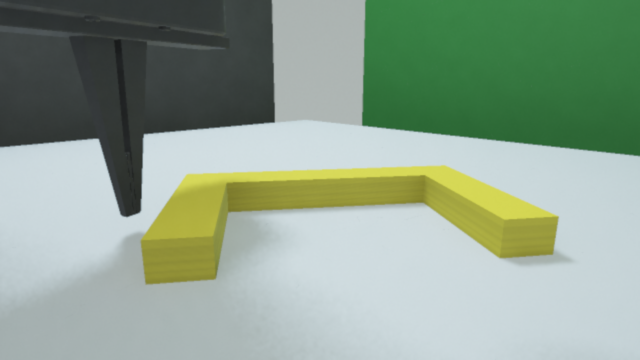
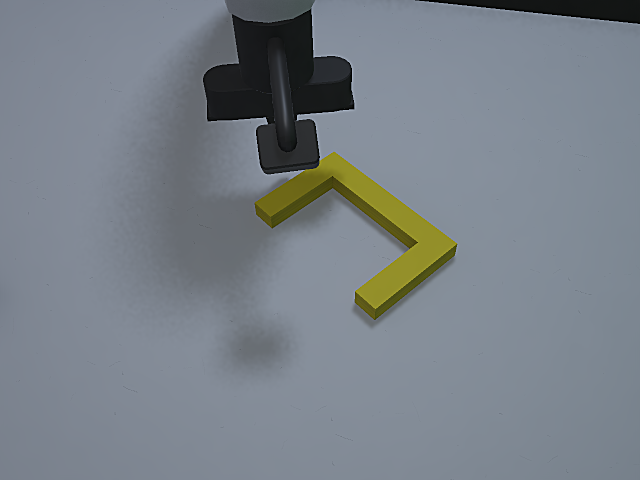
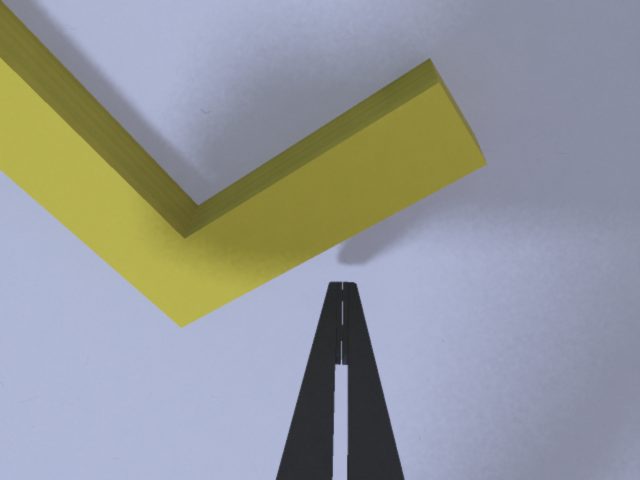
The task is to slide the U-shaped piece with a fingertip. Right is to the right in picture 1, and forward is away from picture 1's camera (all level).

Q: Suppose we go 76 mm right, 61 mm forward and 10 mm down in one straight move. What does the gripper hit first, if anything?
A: The U-shaped piece
